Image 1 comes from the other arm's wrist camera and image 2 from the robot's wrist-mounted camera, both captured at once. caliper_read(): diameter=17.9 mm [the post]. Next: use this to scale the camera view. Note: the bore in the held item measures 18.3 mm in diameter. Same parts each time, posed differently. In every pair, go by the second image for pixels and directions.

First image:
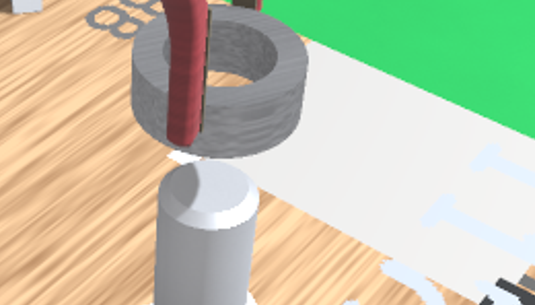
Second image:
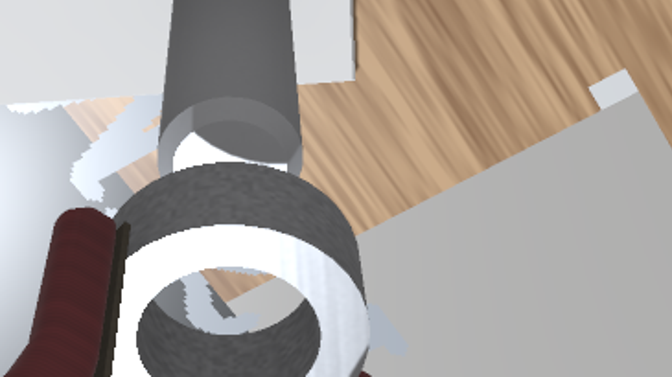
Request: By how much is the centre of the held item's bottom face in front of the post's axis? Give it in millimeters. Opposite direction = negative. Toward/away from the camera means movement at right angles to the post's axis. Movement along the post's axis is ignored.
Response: 0.0
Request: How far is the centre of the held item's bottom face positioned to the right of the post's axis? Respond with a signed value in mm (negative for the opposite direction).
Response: 0.0
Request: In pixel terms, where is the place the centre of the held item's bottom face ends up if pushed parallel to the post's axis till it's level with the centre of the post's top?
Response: (230, 168)
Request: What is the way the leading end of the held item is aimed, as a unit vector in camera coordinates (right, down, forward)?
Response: [-0.03, -0.40, 0.91]

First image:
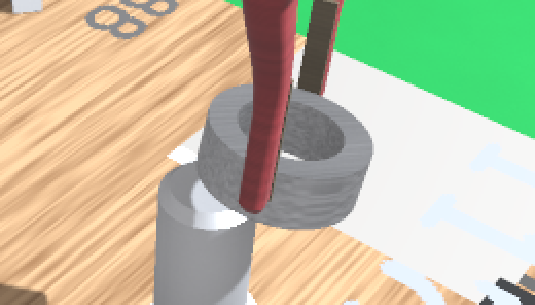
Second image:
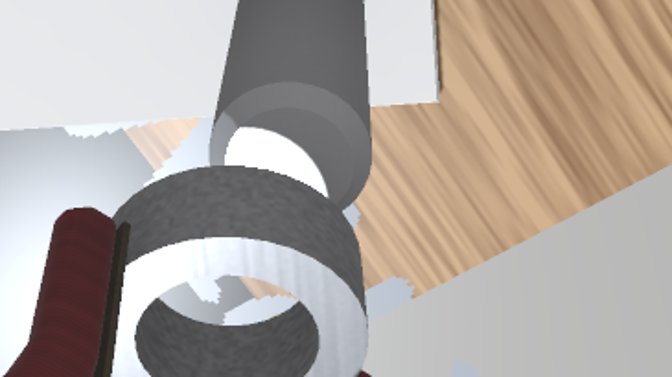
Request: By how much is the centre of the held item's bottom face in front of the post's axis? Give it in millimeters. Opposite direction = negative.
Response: -10.2
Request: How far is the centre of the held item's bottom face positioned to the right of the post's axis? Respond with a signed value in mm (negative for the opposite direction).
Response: -5.2
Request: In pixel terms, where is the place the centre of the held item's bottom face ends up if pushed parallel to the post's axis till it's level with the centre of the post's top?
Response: (233, 240)
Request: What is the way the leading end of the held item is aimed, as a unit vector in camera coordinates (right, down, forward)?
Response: [-0.01, -0.48, 0.88]

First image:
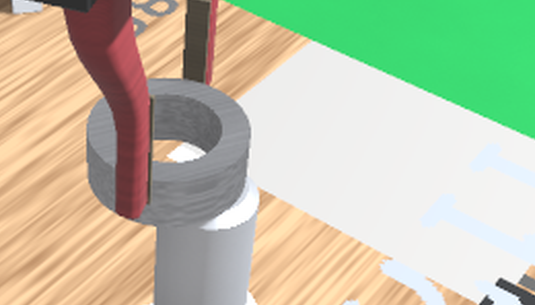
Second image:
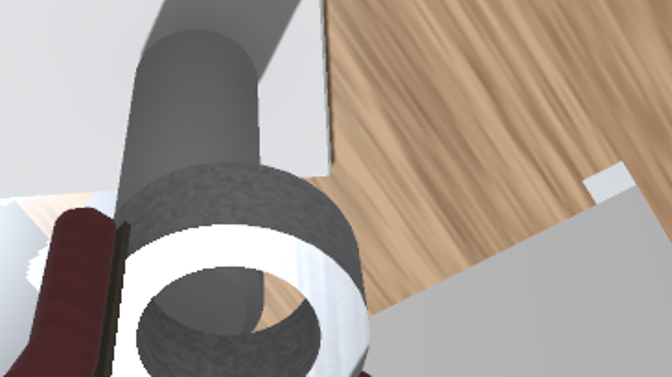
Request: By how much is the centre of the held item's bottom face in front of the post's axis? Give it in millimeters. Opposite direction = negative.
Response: +6.3
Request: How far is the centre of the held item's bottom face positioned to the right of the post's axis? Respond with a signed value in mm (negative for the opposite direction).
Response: +4.9
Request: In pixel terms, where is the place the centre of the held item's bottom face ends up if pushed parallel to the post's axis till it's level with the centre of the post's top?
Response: (229, 267)
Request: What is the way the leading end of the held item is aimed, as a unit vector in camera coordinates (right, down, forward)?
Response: [-0.03, -0.40, 0.92]

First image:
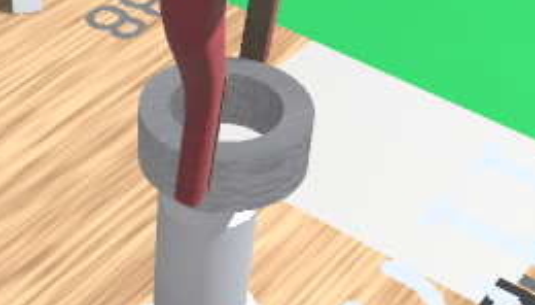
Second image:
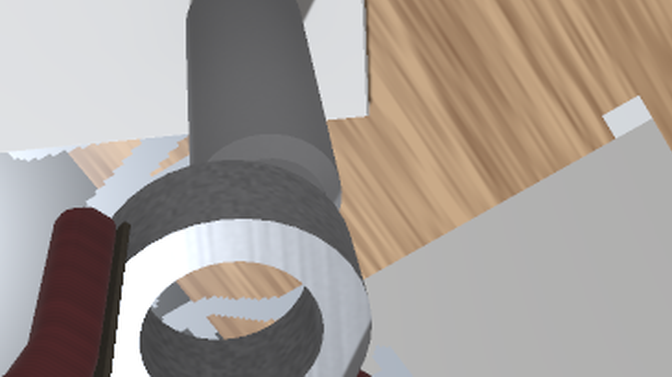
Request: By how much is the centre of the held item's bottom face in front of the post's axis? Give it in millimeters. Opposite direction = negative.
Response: +0.9
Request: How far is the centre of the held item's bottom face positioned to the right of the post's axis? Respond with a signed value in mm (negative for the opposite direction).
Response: -5.5
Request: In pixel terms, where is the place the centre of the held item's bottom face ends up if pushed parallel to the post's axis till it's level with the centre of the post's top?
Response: (220, 208)
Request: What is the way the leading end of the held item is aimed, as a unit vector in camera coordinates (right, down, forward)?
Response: [-0.12, -0.36, 0.92]

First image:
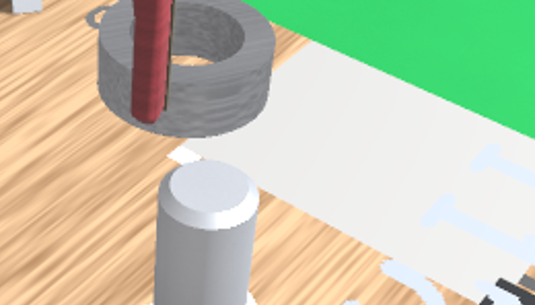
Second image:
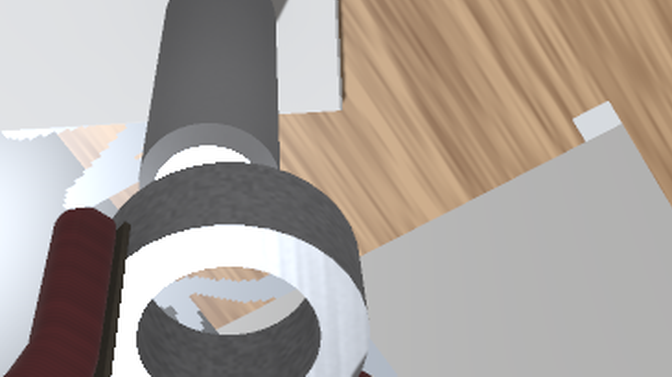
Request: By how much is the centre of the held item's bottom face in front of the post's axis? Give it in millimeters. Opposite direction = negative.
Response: +5.0
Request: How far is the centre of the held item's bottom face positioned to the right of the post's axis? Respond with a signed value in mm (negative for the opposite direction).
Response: +2.8
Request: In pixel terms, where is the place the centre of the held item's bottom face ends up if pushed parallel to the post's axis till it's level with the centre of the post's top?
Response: (233, 160)
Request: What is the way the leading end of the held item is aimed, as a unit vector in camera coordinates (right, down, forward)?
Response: [-0.03, -0.40, 0.91]
